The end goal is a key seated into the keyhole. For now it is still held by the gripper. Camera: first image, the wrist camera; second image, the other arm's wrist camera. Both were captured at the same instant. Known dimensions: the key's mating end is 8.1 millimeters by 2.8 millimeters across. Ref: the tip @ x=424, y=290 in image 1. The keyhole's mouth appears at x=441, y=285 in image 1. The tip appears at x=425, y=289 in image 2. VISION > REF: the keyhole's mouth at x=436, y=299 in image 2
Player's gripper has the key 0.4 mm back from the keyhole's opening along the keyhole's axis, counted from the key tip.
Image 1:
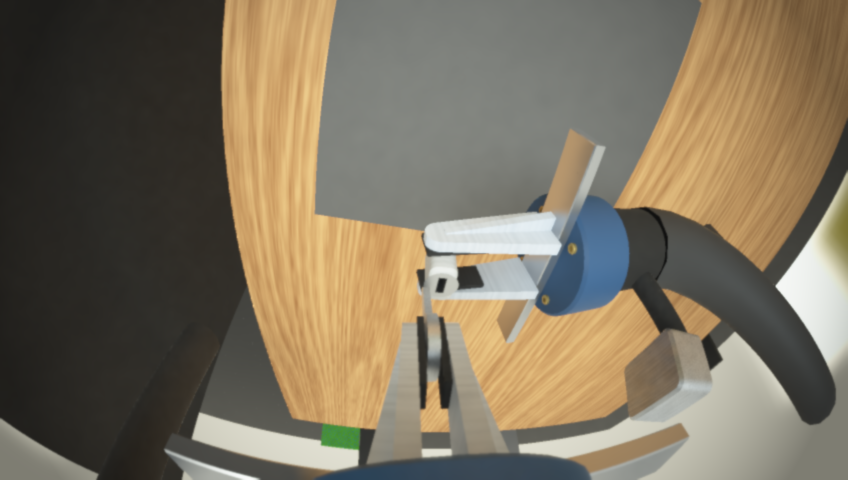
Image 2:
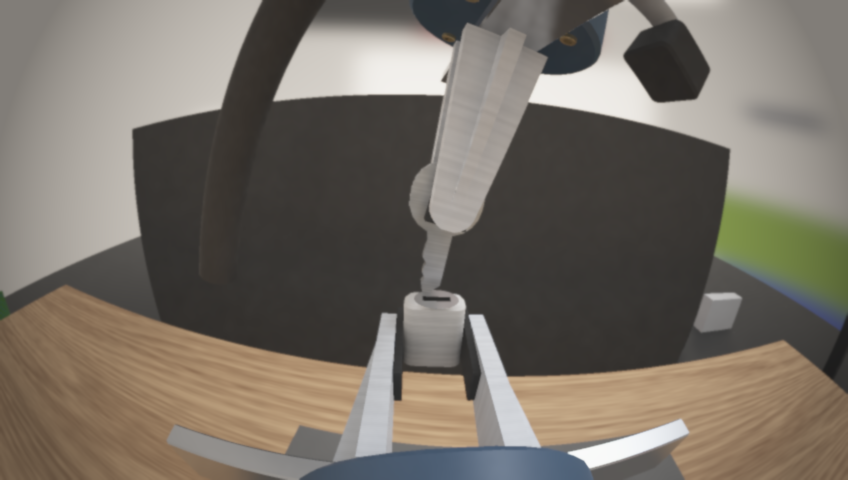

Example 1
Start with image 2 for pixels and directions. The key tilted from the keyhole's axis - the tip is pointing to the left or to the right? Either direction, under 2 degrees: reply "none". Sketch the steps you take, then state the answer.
Tip at x=425, y=289
20 mm back along its center line: x=439, y=232
If it were straight, that would be at x=428, y=230
The difference has a component of 10.9 px to the right
At about 3.21 px/mm, that's 10.9 / 3.21 = 3.4 mm
Its tail end leans asin(3.4 / 20) = 10° that way, so its tip points to the left
=> left
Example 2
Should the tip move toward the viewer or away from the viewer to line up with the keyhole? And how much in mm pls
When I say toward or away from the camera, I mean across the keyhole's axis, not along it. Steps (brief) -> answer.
Image 2: tip at x=425, y=289, keyhole at x=436, y=299
Image 1: tip at x=424, y=290, keyhole at x=441, y=285
Let g be the gap along the axis, d the offset away from image 2's camera, and s the offset to the right in image 2
s ≈ -3.8 mm
In image 2 it looks 2.8 mm out along the axis: 0.91 g + 0.41 d + 0.01 s = 2.8
In image 1 it looks -6.7 mm across the axis (right is positive): -0.97 d + 0.26 s = -6.7
Solving: g = 0.5 mm, d = 5.9 mm
=> 5.9 mm toward
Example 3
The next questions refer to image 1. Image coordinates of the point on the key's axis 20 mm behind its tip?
x=428, y=324
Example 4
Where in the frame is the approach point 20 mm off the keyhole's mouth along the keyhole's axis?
x=443, y=325
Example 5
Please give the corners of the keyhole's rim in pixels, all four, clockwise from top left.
x=438, y=277, x=447, y=278, x=443, y=293, x=434, y=292
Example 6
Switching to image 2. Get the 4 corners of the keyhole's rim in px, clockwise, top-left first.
x=422, y=296, x=450, y=297, x=450, y=301, x=422, y=300
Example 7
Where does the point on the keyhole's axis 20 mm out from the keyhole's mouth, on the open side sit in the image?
x=440, y=236
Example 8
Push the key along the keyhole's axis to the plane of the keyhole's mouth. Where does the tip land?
x=425, y=291
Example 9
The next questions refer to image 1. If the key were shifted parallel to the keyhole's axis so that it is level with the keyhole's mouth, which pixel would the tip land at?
x=424, y=289
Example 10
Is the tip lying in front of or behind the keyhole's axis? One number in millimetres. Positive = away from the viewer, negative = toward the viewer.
2.3
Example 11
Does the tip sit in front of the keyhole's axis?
no
